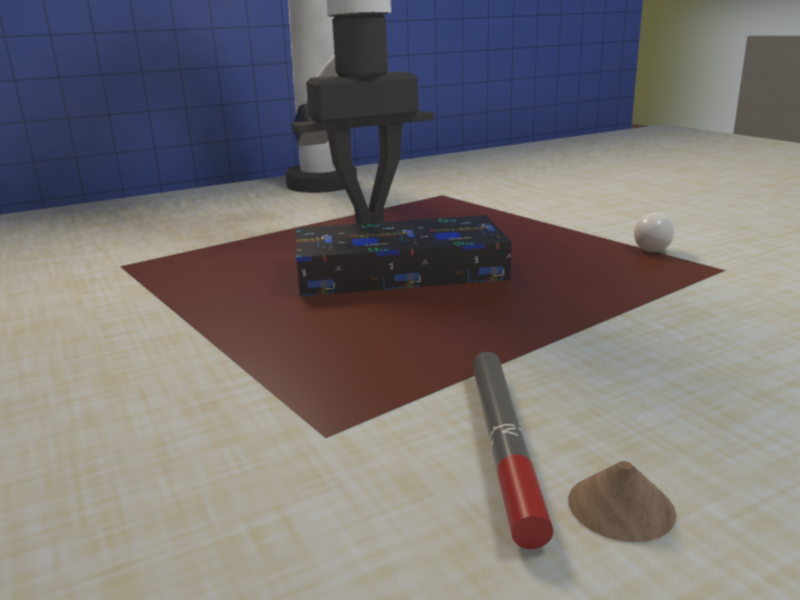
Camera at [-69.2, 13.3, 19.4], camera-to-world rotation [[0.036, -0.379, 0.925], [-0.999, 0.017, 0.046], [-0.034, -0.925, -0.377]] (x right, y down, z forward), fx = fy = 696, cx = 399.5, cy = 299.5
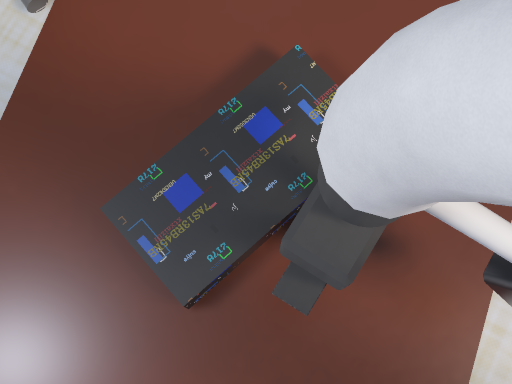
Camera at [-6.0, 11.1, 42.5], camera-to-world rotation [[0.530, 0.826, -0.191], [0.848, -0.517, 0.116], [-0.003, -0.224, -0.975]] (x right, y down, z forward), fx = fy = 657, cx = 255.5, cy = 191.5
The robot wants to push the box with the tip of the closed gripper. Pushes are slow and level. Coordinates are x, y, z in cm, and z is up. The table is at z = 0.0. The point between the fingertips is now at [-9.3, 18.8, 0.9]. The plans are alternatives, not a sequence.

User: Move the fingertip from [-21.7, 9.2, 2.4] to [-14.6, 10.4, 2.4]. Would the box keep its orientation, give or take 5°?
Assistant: No

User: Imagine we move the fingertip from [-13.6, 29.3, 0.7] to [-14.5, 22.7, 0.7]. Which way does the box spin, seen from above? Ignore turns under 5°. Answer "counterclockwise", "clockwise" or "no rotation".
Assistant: no rotation

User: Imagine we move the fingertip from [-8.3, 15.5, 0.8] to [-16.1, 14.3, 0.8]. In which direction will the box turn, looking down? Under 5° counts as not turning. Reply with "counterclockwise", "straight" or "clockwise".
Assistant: clockwise

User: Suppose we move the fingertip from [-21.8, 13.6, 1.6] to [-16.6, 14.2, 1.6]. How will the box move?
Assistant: It slides, and turns counterclockwise by about 15° (seen from above).

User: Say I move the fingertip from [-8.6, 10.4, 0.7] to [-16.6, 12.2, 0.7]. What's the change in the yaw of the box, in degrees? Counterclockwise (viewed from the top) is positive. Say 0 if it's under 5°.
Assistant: -35

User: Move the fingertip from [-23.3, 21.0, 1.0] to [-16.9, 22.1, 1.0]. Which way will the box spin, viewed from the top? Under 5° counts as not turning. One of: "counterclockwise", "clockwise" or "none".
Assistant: clockwise

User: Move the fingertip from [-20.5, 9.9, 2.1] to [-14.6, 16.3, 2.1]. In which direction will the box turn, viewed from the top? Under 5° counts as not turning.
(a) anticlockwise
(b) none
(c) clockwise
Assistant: a

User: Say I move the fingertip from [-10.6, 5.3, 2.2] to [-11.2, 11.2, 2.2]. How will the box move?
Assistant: It slides, and turns counterclockwise by about 10° (seen from above).

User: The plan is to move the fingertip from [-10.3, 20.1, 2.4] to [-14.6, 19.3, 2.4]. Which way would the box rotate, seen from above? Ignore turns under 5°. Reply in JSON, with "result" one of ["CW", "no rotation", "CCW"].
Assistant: {"result": "CCW"}
